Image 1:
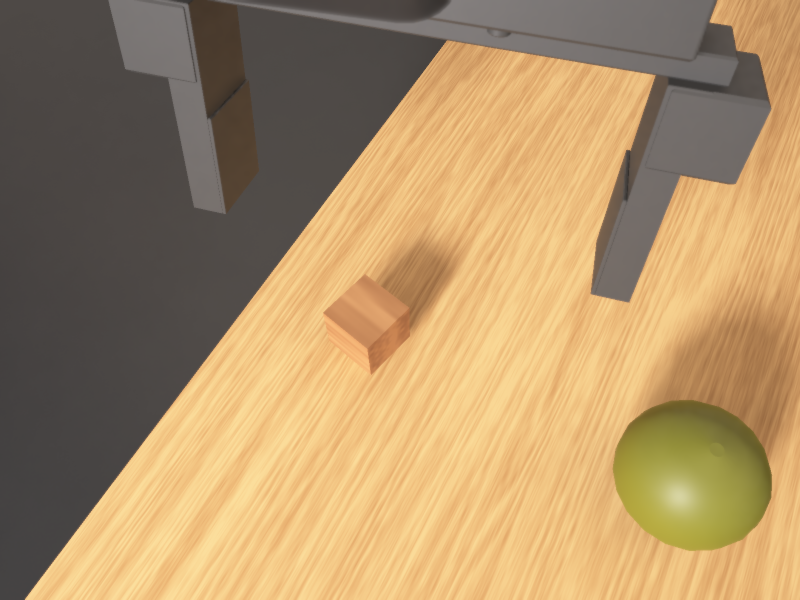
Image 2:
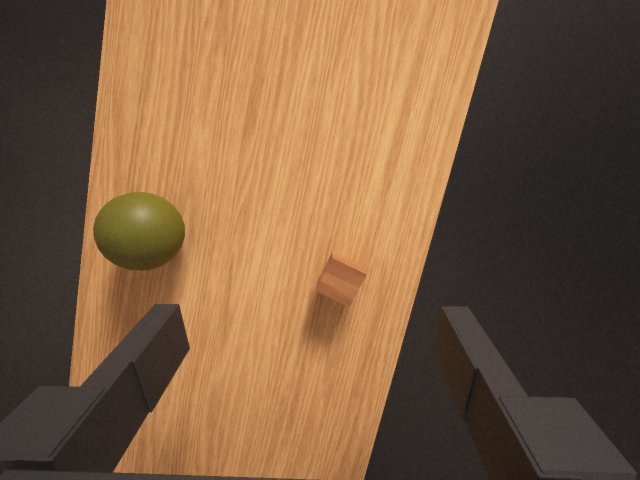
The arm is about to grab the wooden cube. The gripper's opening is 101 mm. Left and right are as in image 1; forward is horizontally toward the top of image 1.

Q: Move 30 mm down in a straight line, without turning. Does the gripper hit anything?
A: No.
